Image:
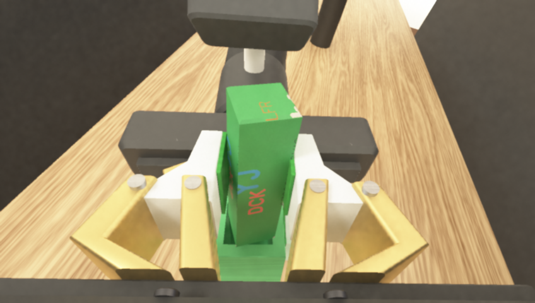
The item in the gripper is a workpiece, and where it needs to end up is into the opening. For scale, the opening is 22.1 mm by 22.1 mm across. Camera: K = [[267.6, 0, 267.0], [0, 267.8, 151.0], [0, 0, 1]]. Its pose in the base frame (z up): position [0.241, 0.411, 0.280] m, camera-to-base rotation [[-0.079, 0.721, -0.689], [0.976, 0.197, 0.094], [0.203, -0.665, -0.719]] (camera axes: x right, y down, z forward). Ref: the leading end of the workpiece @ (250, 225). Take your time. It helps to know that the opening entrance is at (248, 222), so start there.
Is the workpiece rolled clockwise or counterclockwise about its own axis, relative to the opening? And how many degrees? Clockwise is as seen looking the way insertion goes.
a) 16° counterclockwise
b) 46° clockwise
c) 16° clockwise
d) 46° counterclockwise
a

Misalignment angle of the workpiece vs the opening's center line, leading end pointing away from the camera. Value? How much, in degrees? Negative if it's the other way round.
0

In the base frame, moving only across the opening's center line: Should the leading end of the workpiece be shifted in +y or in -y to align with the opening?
-y
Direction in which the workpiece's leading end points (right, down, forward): [-0.09, 0.71, 0.70]

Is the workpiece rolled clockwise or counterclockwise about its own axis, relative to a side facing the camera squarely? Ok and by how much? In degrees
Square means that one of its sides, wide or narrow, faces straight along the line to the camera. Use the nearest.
19° counterclockwise
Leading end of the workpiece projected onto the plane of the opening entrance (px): (250, 226)
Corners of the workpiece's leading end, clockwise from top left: (230, 214), (262, 208), (272, 237), (237, 245)

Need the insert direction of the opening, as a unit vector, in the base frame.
[0.03, 0.16, -0.99]
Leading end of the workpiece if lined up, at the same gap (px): (248, 221)

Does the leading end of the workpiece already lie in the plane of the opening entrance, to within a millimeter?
Yes

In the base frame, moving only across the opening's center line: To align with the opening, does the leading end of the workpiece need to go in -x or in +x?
-x

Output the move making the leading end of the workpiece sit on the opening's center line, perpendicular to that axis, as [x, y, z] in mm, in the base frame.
[-2.0, -1.1, -0.2]

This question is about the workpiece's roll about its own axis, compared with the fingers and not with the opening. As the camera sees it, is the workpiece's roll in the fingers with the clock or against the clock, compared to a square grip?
against the clock

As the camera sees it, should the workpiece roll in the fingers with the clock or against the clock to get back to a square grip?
with the clock

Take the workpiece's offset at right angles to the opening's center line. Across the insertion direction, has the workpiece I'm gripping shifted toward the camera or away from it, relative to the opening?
It has shifted toward the camera.

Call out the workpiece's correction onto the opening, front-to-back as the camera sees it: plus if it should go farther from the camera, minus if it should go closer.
+2.1 mm
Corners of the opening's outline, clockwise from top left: (227, 202), (271, 203), (272, 244), (223, 244)

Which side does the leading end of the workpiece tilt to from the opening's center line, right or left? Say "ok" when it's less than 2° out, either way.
Left

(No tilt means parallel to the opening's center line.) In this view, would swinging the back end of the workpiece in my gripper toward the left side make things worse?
No
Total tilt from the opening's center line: 3°
